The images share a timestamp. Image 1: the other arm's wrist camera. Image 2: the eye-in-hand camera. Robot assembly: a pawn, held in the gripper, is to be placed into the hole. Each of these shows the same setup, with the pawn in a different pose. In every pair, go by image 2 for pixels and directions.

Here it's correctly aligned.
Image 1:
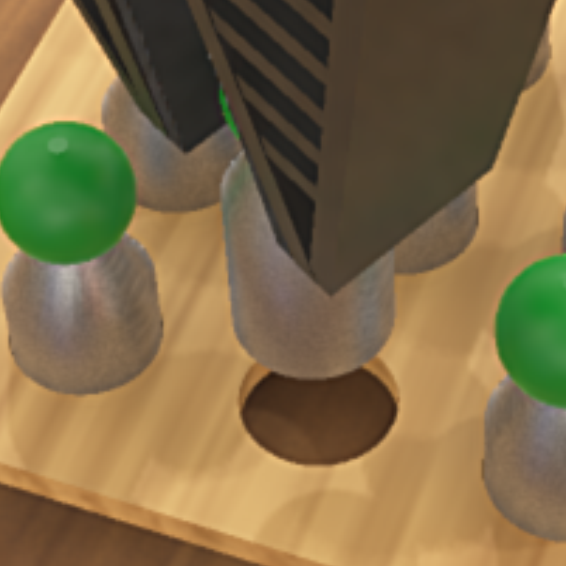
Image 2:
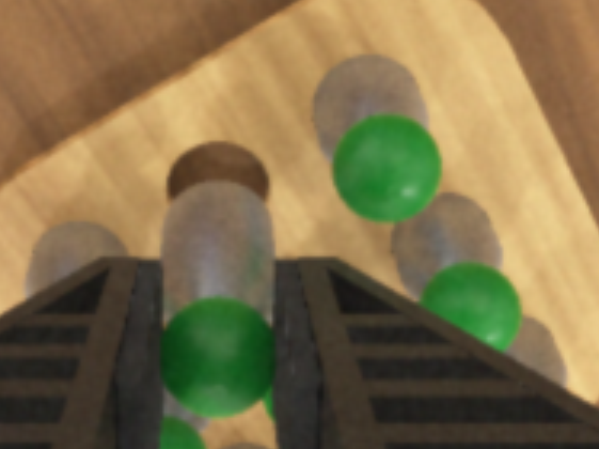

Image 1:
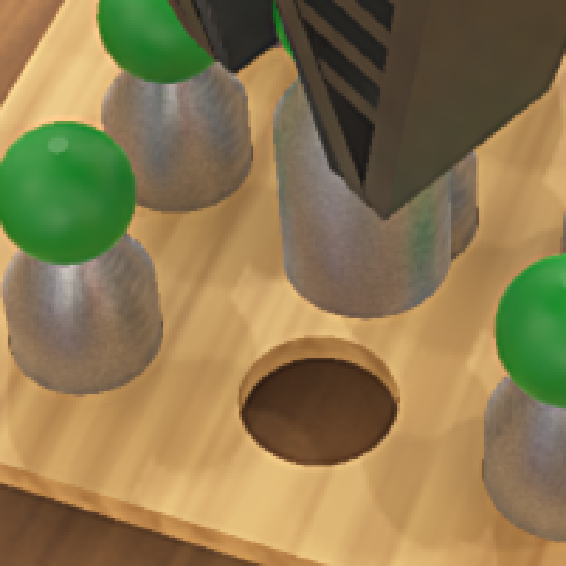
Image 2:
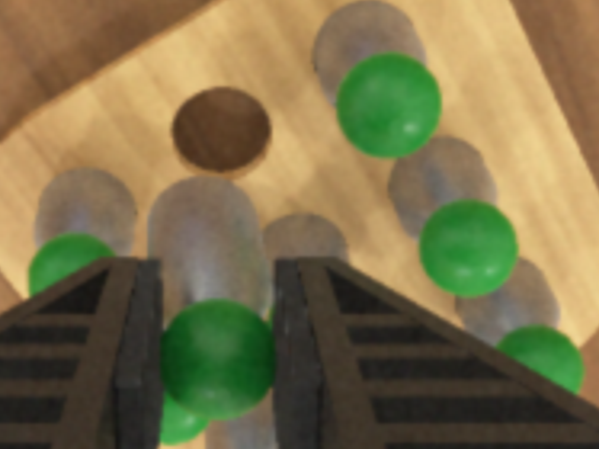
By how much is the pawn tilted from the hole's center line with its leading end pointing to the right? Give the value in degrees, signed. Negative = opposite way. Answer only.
-2
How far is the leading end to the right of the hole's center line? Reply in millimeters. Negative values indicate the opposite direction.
-3.0
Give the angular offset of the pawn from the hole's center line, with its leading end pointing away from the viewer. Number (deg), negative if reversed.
-2
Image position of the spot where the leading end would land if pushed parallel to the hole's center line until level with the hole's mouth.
(200, 160)
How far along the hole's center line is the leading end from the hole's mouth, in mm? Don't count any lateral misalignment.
19.2 mm

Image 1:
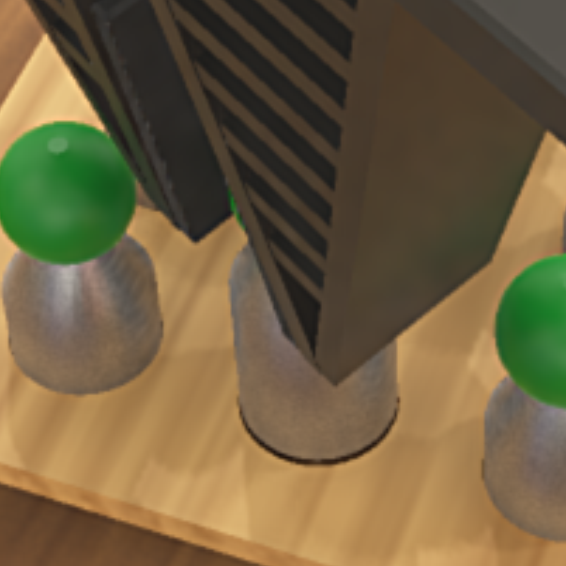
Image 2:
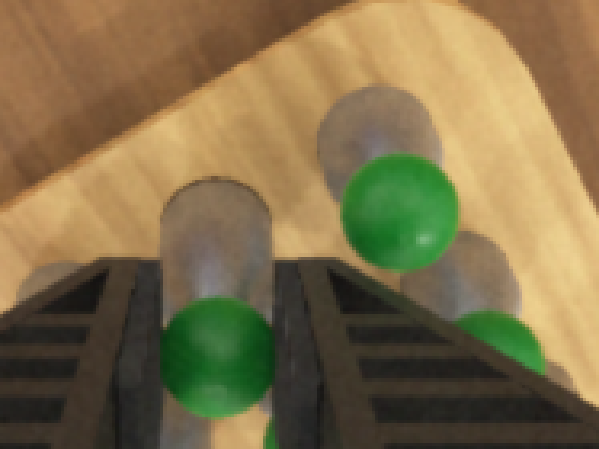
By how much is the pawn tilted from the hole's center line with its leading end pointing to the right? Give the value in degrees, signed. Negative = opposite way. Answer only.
0
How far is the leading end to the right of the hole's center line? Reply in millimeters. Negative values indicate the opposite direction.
0.0
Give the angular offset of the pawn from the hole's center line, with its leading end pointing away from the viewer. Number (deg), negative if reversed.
0
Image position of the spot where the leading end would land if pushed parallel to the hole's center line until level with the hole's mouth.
(216, 229)
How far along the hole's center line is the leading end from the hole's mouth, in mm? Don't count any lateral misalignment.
0.2 mm

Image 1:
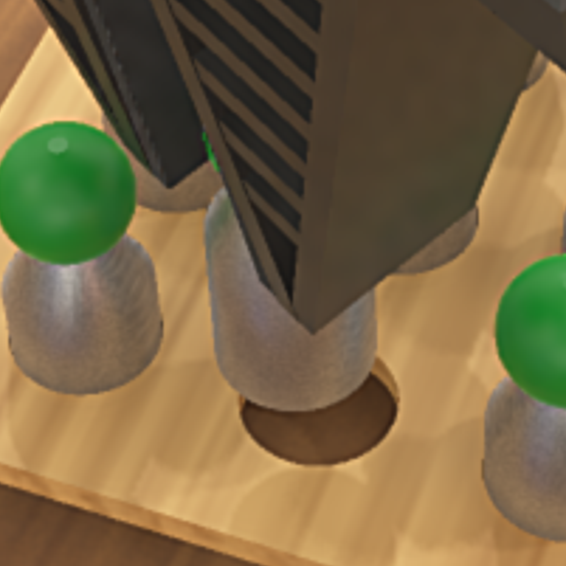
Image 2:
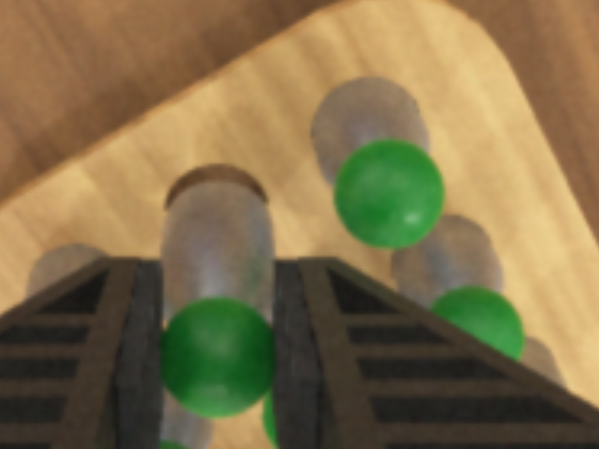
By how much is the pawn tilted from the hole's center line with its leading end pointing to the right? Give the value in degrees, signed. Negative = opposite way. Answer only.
1
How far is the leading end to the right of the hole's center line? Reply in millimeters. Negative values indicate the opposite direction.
0.1
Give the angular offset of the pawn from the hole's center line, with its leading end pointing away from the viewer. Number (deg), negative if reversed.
0
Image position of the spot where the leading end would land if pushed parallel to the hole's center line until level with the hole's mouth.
(217, 198)
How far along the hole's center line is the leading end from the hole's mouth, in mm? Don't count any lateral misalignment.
9.0 mm

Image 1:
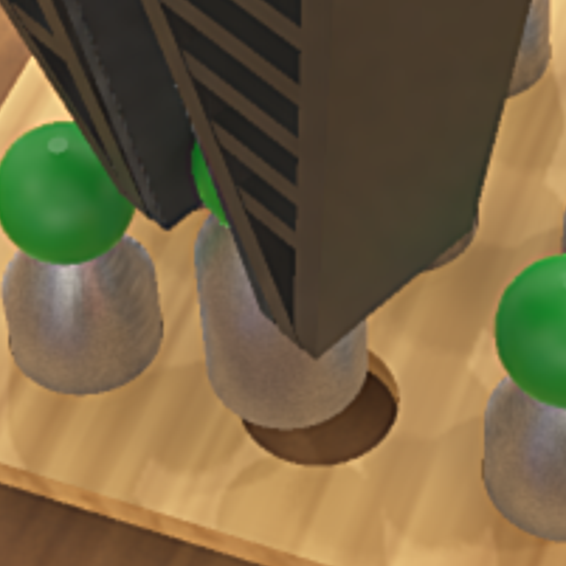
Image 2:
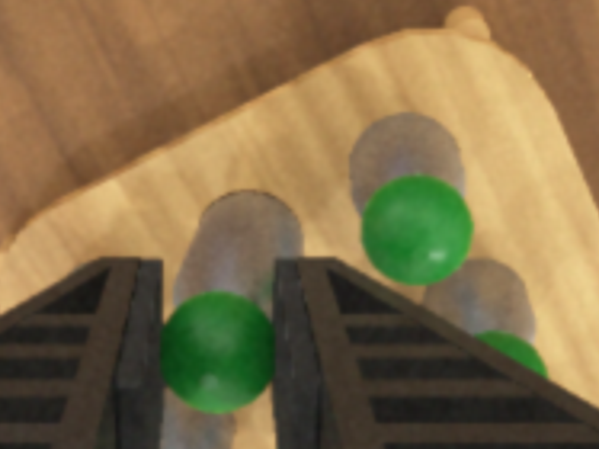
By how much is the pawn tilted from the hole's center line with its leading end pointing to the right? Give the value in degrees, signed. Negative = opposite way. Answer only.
4
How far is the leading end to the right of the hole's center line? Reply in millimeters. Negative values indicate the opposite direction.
0.2
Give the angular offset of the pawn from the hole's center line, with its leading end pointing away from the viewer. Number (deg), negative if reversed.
2
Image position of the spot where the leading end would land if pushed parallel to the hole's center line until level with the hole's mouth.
(253, 219)
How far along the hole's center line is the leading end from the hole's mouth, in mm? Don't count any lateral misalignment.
7.2 mm
